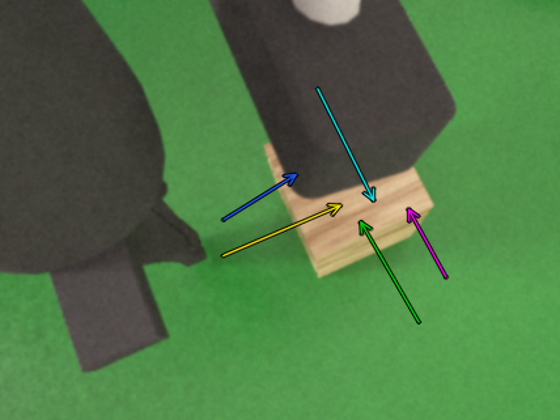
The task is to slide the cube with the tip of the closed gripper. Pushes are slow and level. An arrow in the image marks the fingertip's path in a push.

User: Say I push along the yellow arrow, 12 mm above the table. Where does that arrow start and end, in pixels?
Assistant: From (222, 255) to (340, 205)

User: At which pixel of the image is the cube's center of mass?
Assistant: (345, 195)

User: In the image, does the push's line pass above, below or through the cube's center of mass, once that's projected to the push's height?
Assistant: Through it

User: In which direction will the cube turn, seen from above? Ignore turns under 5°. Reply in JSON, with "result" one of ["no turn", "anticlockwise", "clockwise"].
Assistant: {"result": "no turn"}
